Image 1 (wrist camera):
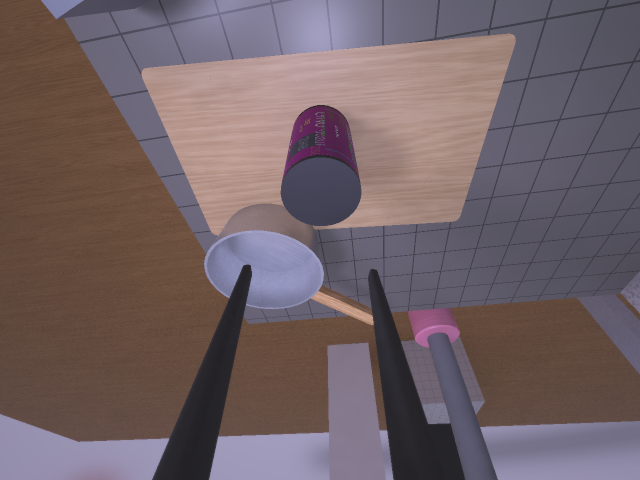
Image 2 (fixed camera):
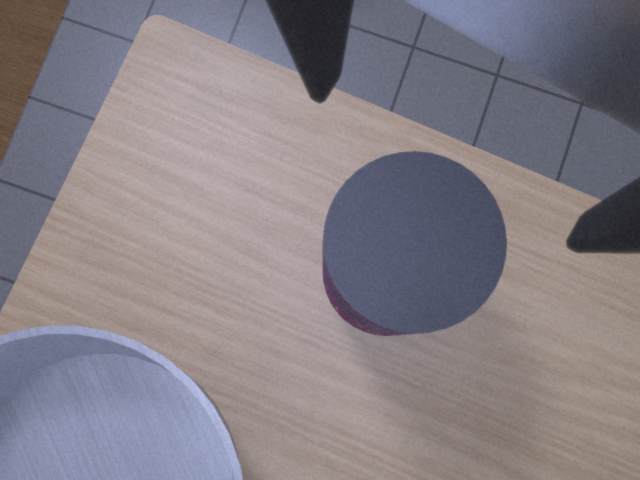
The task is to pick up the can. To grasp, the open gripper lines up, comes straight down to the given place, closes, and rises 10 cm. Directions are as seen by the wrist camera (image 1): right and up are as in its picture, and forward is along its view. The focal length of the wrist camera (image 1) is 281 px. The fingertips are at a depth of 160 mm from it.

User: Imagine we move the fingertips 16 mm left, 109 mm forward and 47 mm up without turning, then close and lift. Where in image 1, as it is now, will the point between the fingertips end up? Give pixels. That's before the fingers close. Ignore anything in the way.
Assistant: [297, 210]

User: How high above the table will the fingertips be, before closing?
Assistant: 99 mm

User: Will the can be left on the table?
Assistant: Yes

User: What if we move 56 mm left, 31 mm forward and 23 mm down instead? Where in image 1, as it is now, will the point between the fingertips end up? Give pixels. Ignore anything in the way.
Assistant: [229, 300]

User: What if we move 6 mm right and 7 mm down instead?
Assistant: [320, 283]
